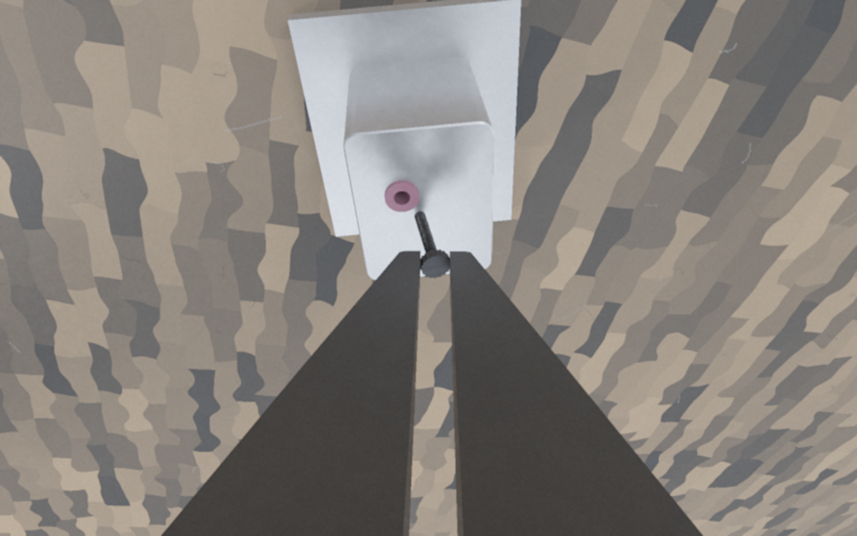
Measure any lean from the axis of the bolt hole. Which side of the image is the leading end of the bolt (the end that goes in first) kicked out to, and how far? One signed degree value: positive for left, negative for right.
8°

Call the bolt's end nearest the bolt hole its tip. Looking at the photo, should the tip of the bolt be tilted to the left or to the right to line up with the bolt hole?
To the right.

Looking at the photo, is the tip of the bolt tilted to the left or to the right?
To the left.

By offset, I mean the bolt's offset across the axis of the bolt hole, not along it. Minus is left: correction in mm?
-4.1 mm

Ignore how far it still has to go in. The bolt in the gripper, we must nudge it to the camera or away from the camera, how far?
To the camera, 5.5 mm.

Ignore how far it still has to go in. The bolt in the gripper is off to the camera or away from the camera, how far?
Away from the camera, 5.5 mm.

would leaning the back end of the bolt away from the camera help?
no

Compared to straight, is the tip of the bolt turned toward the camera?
Yes
